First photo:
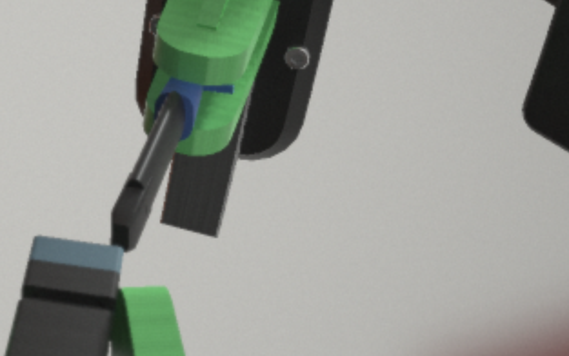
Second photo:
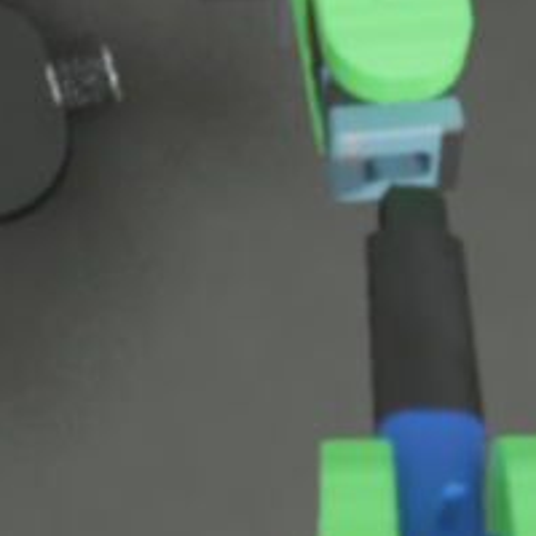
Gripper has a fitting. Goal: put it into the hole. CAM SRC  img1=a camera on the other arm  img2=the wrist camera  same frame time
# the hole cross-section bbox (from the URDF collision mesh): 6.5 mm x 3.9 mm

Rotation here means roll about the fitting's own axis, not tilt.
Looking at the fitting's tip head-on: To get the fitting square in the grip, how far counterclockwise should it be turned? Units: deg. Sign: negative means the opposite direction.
-6

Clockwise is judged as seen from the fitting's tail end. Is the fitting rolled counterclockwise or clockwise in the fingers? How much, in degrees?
6 deg clockwise
